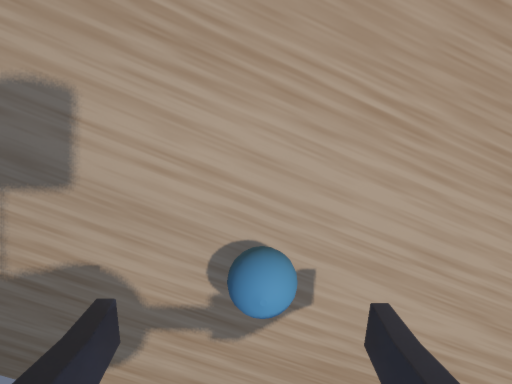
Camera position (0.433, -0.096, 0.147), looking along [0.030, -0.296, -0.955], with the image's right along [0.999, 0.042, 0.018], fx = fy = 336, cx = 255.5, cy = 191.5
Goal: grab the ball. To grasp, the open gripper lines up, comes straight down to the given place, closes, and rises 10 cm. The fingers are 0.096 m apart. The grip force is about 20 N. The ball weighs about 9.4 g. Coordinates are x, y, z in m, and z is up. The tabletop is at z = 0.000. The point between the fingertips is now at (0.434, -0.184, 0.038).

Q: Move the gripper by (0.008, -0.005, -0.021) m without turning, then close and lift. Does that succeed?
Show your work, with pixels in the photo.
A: Open fingertips: (153, 301) and (367, 305)
Their height above the table: 0.017 m
Way in: clear.
The fingers overlap it by 0.014 m from their tips.
Width at the pads: 0.030 m
Once gripped, the pads press on it about 15° from head-on.
Weight: about 9.4 g
Center of mass: (262, 281), 0.008 m horizontally from the middle of where it's gripped
The pads can hold that.
Answer: Yes.

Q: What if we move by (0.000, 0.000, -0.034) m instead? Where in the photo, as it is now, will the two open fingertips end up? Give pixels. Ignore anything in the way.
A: (144, 274) and (343, 278)

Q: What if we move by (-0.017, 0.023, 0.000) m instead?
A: (64, 267) and (329, 272)

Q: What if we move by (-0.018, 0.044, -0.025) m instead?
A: (87, 191) and (318, 197)

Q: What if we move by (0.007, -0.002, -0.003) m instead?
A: (139, 321) and (380, 324)

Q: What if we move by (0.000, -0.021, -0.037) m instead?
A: (148, 307) and (337, 310)
